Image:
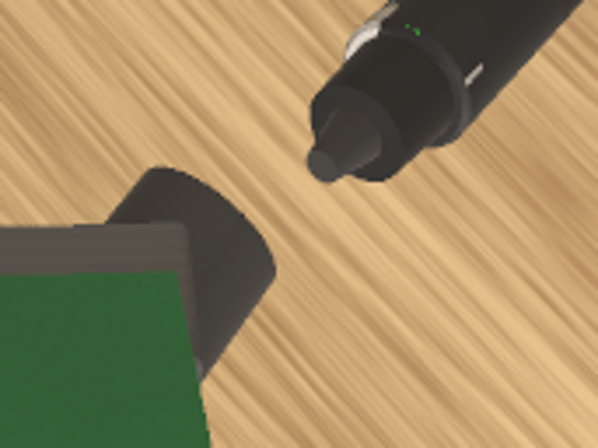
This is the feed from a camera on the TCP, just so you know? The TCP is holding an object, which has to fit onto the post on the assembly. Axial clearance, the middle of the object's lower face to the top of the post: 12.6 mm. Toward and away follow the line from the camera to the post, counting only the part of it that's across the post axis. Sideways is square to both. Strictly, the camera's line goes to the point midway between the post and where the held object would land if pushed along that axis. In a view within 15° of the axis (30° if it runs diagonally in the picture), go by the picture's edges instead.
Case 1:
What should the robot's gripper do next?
Tilt the object's rear end 9 degrees toward the top of the picture and 15 degrees toward the viewer, pivoting on its leading end. Shift the object 3.2 mm toward the bottom of the picture and 2.3 mm toward the viewer. Then push it straight on.
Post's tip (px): [321, 167]
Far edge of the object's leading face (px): [186, 243]
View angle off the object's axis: 68 degrees
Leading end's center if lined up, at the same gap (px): [245, 241]
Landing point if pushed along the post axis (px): [286, 152]
